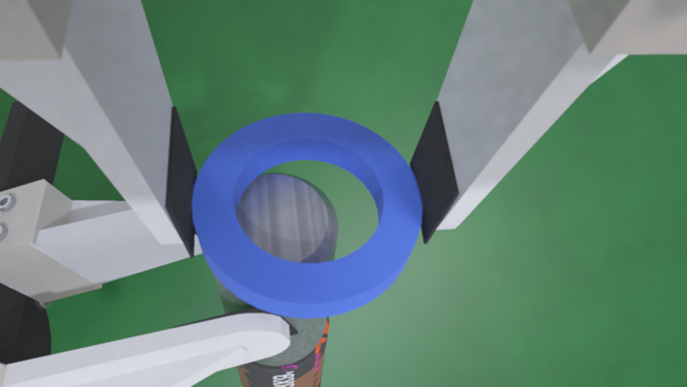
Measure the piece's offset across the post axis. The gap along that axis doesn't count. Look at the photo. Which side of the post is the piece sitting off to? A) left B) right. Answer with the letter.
B
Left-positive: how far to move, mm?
6.4 mm
